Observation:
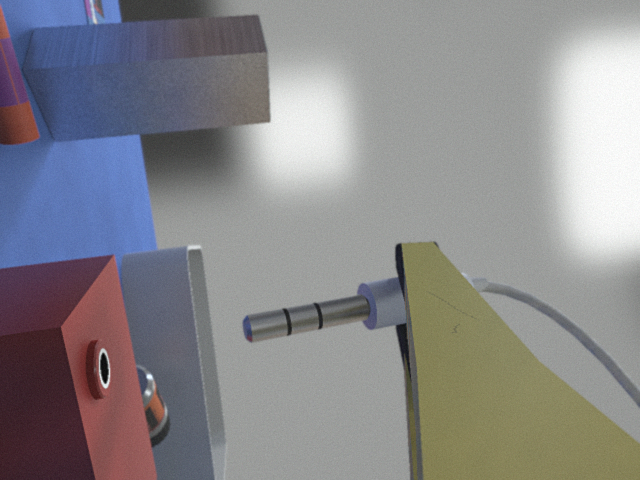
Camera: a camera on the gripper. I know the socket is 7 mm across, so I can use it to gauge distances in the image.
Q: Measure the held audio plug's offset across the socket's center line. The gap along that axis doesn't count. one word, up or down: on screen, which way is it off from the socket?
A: up

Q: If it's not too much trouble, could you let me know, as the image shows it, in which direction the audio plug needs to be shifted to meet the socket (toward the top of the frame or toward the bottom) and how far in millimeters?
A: Toward the bottom of the frame, 4 mm

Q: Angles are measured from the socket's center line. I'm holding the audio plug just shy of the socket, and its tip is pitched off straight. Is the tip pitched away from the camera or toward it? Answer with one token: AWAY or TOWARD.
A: TOWARD

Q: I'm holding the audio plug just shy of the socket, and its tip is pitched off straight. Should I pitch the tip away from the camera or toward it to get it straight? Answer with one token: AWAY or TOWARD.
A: AWAY

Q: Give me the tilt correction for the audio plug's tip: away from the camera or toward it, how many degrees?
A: Away from the camera, 10°

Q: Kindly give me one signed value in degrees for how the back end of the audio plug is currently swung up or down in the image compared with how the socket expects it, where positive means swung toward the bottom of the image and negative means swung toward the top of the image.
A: -2°

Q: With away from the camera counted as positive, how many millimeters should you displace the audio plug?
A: 6 mm

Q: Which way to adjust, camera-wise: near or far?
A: Far.

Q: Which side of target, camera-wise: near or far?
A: Near.
